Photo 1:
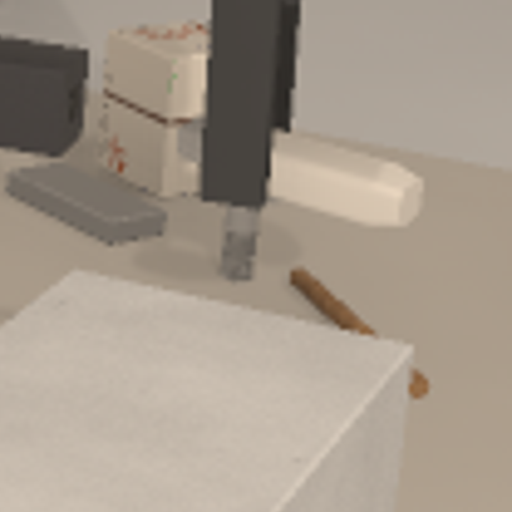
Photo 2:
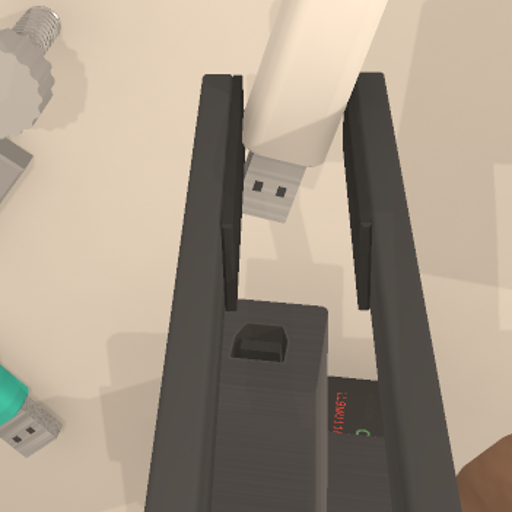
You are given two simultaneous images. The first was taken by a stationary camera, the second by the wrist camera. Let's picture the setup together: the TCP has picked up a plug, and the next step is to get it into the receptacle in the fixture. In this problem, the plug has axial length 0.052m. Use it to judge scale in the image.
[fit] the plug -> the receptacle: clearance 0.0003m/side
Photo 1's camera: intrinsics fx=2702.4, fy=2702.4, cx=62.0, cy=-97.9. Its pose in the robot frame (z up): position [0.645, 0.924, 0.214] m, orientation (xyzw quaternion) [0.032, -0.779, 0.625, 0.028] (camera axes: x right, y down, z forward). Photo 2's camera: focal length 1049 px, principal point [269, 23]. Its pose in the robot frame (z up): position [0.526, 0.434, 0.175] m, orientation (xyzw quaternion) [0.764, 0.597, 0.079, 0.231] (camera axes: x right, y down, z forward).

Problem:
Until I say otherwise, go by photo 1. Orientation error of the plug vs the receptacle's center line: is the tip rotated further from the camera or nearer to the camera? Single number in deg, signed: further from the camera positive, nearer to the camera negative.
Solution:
+17

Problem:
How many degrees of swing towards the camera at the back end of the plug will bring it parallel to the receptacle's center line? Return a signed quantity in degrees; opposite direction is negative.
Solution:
-17

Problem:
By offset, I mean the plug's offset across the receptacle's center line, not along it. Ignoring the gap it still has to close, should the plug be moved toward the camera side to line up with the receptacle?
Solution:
Yes

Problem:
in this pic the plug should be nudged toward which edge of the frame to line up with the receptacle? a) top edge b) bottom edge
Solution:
a

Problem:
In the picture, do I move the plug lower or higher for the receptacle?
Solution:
Move it higher in the picture.

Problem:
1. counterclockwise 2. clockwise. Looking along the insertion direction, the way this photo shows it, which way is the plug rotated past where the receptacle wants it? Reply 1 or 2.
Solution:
1

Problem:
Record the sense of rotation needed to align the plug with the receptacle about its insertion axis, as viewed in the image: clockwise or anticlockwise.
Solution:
clockwise

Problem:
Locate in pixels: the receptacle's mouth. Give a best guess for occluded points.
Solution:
[73, 103]

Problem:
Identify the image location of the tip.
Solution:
[186, 137]

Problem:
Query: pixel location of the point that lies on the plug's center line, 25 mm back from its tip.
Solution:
[292, 168]

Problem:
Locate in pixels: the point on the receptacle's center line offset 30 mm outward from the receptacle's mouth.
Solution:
[213, 125]

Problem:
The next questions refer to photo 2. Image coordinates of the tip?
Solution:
[259, 203]

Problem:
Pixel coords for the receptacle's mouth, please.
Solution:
[260, 342]

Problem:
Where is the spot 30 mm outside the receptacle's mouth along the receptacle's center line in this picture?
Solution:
[255, 188]

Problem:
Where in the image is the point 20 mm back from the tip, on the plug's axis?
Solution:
[298, 96]

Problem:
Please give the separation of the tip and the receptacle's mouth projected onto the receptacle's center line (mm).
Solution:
24.7

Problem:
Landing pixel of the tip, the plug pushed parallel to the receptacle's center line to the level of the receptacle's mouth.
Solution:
[263, 326]

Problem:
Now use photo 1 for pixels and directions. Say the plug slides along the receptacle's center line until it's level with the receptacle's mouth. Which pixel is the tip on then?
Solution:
[72, 119]

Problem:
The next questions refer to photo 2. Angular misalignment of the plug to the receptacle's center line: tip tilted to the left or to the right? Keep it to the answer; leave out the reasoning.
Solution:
Left

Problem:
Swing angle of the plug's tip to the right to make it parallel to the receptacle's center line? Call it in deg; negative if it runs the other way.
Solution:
+18
